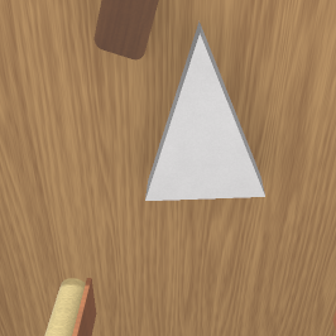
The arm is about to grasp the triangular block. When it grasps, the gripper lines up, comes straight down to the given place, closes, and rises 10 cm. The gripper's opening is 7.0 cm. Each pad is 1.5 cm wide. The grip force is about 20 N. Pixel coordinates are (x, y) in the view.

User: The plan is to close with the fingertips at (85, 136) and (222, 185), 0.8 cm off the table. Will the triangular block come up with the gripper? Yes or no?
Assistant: No
